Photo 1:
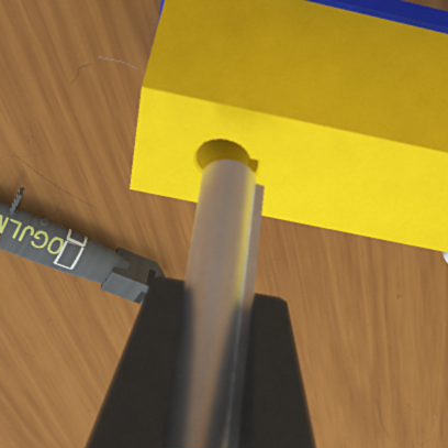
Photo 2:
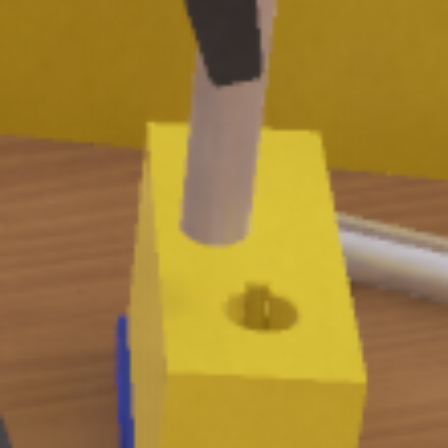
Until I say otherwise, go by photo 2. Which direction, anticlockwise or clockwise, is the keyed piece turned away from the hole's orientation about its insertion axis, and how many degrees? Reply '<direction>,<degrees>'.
clockwise,11
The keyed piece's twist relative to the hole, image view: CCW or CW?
CW
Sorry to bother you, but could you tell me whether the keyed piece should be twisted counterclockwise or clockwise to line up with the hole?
Counterclockwise
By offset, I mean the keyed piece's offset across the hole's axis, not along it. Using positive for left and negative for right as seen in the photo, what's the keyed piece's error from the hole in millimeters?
+5.8 mm
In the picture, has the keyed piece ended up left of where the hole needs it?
Yes
